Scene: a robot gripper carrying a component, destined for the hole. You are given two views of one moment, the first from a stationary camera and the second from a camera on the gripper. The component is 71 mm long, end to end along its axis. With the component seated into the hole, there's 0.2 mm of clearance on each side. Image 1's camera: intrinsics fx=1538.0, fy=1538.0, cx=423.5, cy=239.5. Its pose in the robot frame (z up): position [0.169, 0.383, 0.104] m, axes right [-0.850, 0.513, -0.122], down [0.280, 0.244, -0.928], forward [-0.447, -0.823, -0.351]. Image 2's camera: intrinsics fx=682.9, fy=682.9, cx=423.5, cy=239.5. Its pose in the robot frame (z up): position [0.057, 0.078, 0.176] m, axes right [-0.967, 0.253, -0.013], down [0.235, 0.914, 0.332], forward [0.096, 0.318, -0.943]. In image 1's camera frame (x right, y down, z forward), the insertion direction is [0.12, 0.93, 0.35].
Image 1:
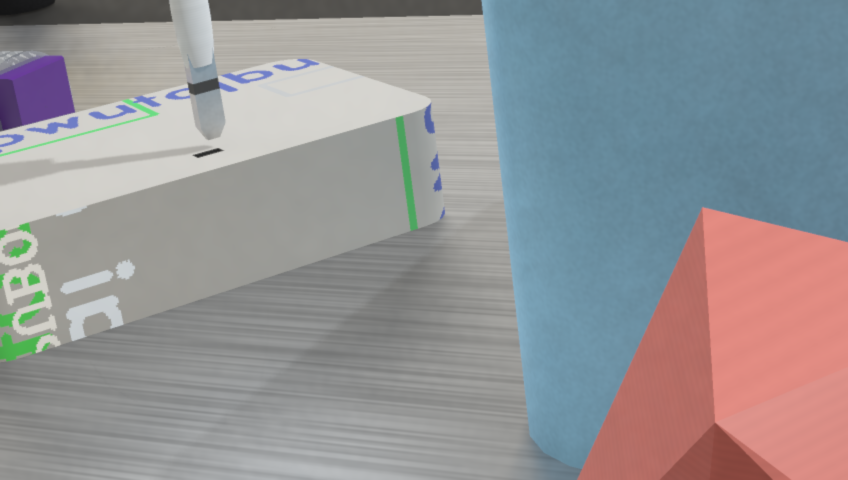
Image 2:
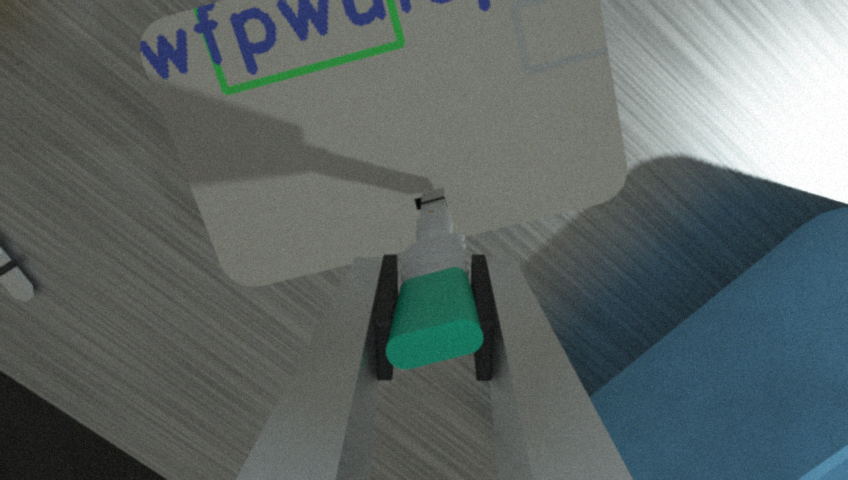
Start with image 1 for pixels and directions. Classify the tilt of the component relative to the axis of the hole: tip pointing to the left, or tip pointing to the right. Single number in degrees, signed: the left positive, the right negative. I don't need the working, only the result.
0.0
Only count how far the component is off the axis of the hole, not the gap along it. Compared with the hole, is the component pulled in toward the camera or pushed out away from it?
Pushed out
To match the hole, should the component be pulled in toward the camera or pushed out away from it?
Pulled in
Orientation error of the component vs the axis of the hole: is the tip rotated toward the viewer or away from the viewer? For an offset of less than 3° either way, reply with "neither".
neither
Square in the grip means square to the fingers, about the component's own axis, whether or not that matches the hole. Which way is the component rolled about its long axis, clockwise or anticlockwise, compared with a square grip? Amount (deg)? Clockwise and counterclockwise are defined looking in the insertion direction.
Anticlockwise, 16.2°
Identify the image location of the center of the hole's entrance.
[208, 152]
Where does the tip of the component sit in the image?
[213, 138]
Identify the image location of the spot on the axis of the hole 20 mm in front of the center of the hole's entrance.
[189, 49]
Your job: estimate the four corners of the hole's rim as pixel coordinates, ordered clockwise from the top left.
[191, 155], [218, 147], [224, 150], [197, 158]
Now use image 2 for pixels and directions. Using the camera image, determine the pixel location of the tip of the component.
[434, 192]
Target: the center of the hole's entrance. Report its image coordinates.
[426, 201]
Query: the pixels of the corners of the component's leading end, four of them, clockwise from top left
[428, 191], [438, 188], [440, 193], [430, 196]
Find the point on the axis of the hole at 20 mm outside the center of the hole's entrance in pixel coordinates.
[426, 229]
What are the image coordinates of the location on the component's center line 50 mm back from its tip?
[434, 279]
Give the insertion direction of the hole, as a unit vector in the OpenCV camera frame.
[0.01, -0.33, 0.94]
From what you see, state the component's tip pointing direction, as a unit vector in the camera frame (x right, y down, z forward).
[0.01, -0.35, 0.94]
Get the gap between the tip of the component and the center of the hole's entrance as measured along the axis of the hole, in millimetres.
1.9 mm
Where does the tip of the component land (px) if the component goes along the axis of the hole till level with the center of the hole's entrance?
[434, 190]
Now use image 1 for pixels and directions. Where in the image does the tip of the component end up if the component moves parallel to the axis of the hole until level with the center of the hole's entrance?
[214, 147]
